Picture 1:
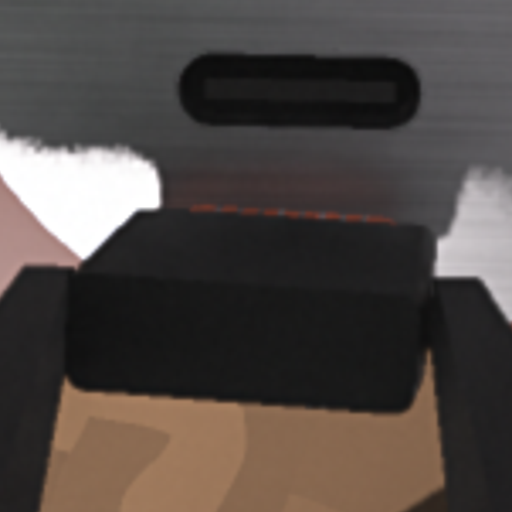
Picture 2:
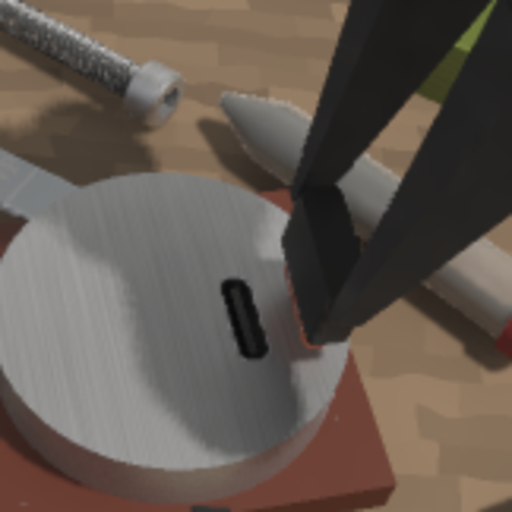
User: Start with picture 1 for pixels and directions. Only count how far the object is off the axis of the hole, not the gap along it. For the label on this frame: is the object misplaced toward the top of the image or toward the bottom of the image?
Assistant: Bottom

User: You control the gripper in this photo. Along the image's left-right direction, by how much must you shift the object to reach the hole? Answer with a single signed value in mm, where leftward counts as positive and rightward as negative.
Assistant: -1.0 mm

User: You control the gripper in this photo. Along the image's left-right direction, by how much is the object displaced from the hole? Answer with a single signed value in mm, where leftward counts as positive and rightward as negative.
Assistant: +1.0 mm

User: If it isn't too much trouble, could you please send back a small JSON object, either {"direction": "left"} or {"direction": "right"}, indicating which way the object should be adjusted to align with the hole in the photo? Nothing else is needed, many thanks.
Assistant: {"direction": "right"}

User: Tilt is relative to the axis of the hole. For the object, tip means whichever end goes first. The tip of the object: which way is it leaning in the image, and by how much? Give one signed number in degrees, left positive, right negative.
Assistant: -9°

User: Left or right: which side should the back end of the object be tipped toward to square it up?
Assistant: Right

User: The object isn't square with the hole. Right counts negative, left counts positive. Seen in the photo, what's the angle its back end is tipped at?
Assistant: 9°
